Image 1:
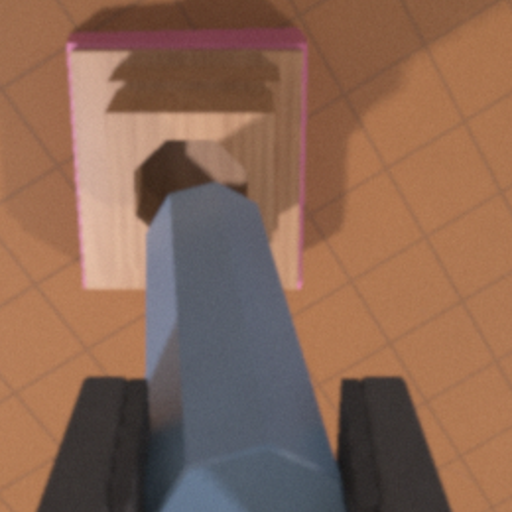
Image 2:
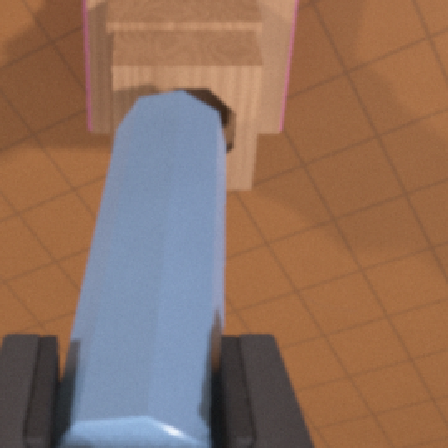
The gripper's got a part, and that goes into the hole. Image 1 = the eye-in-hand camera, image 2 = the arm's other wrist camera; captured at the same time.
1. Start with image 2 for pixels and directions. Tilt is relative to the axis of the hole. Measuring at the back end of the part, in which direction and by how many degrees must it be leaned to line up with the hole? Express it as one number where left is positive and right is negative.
-5.4°

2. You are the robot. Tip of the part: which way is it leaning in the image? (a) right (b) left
a

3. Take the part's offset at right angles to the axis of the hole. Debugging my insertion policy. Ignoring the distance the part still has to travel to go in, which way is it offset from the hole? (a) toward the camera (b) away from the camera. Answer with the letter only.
a

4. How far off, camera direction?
6.0 mm too close to the camera.

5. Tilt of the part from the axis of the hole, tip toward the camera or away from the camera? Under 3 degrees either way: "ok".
ok

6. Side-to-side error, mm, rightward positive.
-3.3 mm

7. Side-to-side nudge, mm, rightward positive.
3.3 mm
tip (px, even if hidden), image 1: [207, 238]
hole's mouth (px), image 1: [191, 193]
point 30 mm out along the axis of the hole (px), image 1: [182, 249]
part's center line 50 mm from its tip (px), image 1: [226, 362]
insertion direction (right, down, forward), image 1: [0.00, -0.36, 0.93]
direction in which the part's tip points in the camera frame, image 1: [-0.09, -0.37, 0.93]
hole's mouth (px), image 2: [185, 131]
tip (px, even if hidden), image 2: [171, 137]
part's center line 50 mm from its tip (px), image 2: [154, 282]
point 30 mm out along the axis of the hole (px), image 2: [192, 204]
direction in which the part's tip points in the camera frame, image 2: [0.09, -0.59, 0.80]
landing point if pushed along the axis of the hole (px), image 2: [170, 111]
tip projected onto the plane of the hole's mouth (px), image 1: [209, 218]
